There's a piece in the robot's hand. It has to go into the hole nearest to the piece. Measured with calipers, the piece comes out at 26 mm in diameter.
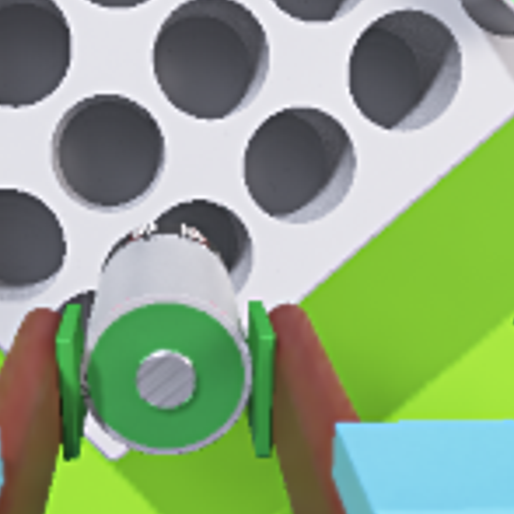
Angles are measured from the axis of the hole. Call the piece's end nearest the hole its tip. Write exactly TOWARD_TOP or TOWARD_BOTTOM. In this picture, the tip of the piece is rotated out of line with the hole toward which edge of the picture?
TOWARD_TOP

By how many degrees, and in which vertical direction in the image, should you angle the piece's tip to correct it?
8° down

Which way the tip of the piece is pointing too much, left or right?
It points too much to the right.

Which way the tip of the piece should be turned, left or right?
It should be turned to the left.

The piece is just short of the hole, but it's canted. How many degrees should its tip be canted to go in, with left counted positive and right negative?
+3°

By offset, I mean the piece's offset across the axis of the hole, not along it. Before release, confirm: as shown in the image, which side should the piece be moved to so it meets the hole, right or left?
Right

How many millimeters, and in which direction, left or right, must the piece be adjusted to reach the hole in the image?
10.6 mm, right

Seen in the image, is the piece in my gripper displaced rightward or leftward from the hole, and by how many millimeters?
Leftward, 10.6 mm
